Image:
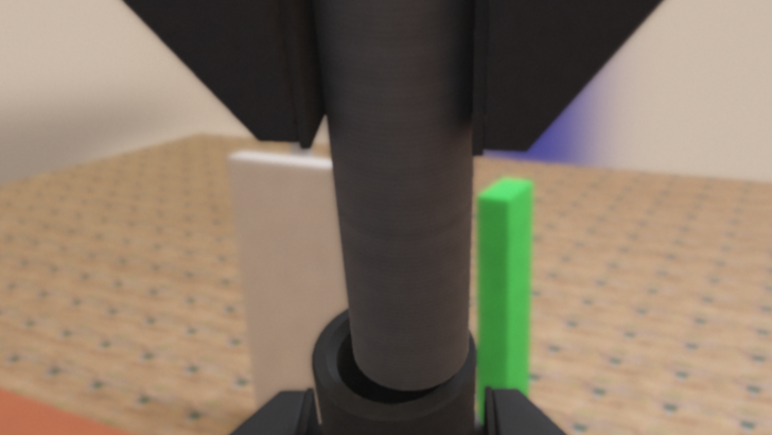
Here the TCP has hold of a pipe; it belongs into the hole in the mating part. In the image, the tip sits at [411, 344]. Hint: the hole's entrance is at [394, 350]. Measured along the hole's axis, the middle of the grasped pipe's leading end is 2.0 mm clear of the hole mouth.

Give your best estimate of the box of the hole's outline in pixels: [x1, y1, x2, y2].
[335, 309, 452, 397]
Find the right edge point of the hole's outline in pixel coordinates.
[452, 346]
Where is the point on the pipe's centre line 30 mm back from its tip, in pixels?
[400, 110]
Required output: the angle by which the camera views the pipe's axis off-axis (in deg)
42.4 deg
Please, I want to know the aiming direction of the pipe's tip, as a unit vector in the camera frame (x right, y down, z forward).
[0.02, 0.78, 0.62]
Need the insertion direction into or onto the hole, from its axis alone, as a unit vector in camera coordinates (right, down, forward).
[0.02, 0.78, 0.62]
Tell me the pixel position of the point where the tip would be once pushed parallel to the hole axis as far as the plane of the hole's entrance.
[411, 356]
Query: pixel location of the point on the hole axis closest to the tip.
[393, 338]
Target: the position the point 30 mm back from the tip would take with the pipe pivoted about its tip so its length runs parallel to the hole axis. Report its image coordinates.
[400, 110]
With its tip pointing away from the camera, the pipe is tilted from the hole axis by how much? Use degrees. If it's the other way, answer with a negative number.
0.2
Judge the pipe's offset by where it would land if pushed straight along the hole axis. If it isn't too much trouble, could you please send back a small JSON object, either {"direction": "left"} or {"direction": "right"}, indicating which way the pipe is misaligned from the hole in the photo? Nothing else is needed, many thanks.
{"direction": "right"}
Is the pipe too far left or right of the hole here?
right
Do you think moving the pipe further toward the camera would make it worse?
Yes
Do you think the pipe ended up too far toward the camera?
Yes
